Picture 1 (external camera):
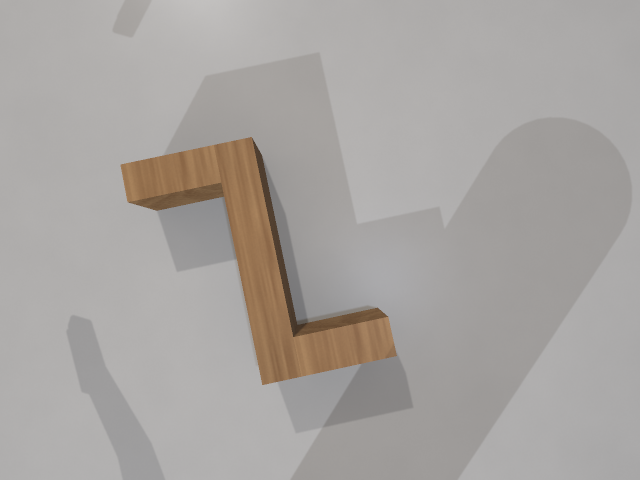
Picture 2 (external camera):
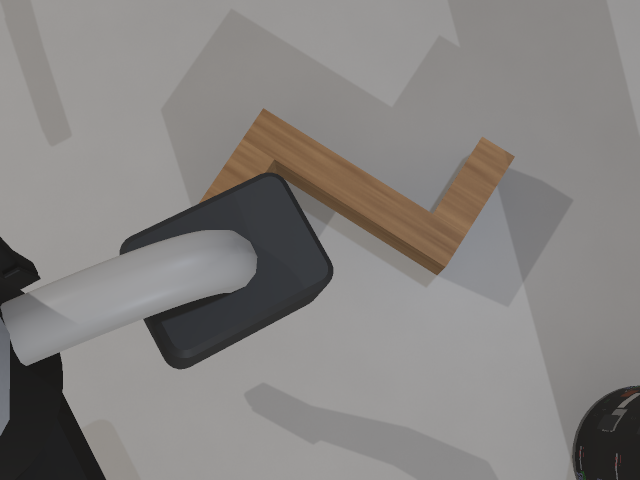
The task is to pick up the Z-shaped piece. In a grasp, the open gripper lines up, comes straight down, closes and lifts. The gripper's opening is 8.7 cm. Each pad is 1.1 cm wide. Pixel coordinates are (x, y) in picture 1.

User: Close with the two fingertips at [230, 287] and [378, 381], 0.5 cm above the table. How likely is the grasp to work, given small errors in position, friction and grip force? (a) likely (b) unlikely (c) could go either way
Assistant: b
